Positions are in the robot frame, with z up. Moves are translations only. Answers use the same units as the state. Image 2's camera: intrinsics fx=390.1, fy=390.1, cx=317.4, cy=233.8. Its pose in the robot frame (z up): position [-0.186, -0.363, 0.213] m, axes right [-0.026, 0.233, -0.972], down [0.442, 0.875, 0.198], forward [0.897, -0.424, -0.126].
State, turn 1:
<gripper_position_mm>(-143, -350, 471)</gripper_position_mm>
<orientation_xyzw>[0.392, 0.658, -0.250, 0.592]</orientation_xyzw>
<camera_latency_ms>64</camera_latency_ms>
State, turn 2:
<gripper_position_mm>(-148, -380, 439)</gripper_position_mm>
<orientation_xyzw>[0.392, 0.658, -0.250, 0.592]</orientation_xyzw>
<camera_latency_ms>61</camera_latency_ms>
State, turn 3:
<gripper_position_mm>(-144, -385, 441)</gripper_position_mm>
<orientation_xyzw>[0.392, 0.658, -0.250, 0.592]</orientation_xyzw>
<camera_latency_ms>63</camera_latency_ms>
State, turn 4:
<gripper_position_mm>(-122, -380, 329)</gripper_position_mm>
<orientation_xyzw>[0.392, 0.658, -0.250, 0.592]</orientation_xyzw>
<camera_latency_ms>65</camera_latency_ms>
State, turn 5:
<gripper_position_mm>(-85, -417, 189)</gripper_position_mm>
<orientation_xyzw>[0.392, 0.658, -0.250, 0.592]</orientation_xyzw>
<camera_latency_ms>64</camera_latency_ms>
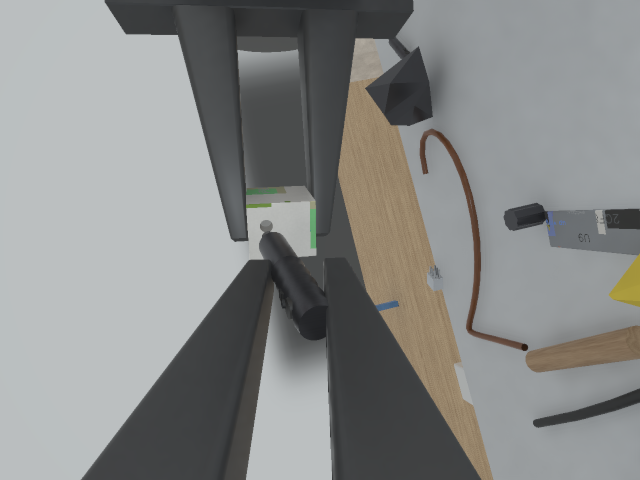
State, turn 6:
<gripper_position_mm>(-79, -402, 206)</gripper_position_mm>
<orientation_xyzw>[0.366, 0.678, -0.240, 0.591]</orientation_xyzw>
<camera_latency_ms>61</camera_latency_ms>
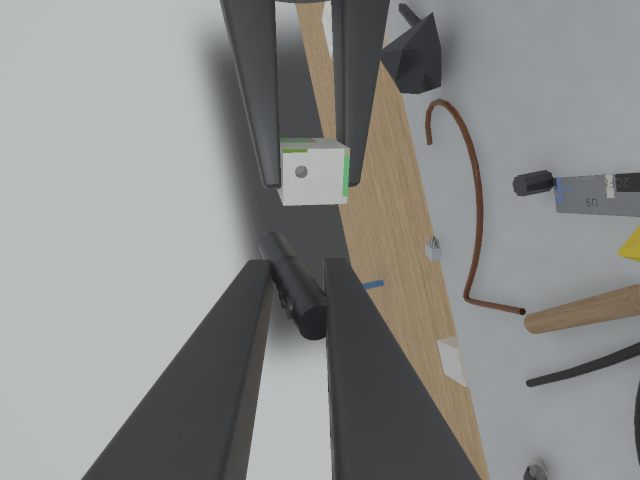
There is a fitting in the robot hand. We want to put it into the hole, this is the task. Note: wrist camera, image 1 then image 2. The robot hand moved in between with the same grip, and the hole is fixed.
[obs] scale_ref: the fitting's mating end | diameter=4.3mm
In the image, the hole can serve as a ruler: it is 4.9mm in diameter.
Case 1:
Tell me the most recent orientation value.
[0.366, 0.678, -0.240, 0.591]
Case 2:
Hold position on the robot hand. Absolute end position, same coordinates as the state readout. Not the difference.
(-79, -402, 206)
